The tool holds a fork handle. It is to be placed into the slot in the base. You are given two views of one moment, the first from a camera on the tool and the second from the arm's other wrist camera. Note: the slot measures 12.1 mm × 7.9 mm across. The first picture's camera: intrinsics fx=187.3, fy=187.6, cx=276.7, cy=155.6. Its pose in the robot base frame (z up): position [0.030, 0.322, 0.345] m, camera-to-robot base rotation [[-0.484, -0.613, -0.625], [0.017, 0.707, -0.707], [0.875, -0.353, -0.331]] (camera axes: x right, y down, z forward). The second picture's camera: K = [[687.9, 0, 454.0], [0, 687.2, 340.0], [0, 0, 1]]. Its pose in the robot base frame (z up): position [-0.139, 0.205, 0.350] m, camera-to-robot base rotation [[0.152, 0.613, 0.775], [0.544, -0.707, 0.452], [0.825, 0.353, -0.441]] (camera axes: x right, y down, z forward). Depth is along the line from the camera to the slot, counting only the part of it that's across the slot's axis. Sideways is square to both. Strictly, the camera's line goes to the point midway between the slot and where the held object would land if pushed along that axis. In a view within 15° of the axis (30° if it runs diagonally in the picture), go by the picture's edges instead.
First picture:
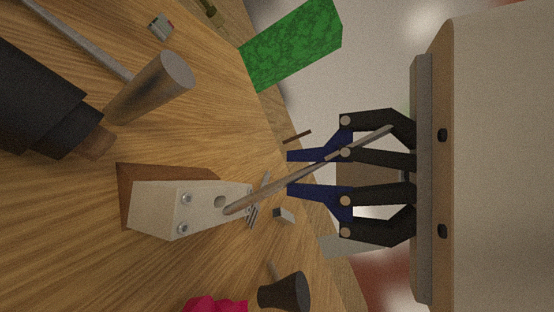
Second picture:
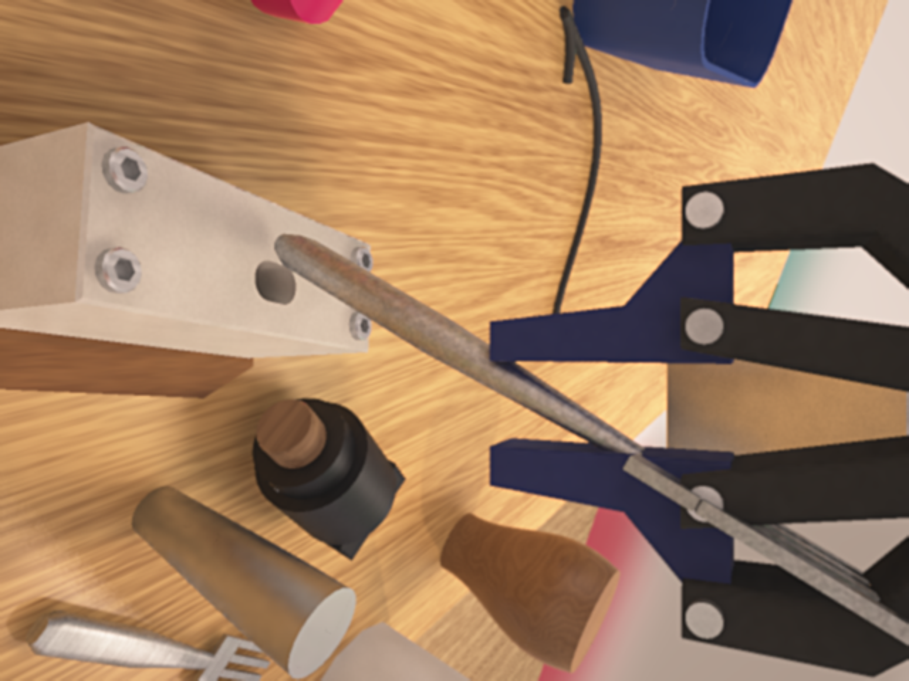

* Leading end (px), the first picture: (225, 212)
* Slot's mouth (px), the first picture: (220, 201)
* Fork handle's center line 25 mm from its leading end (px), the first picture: (254, 197)
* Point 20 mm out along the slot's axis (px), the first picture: (245, 206)
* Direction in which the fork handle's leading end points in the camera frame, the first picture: [-0.82, 0.47, 0.32]
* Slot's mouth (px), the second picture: (276, 282)
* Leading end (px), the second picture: (286, 244)
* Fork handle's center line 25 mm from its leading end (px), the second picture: (383, 303)
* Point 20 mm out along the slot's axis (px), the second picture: (363, 273)
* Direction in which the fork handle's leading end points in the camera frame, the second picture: [-0.78, -0.47, 0.41]
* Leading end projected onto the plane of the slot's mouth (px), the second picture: (270, 246)
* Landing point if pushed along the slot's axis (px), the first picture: (221, 211)
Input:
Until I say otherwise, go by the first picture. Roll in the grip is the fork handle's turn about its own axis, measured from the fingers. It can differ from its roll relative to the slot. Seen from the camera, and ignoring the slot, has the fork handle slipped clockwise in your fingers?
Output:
Yes
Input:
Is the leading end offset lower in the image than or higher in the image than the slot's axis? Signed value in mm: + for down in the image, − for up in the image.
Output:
6
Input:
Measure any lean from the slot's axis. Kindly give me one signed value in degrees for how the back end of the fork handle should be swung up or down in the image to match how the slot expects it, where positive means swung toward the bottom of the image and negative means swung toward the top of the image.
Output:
+29°
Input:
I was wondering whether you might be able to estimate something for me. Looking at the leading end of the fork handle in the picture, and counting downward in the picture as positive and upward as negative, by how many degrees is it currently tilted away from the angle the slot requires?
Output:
+29°
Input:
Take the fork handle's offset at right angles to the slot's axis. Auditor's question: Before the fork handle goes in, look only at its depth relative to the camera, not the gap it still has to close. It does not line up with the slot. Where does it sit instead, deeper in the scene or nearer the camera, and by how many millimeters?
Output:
Deeper in the scene, 4 mm
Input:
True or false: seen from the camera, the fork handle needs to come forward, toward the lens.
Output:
True
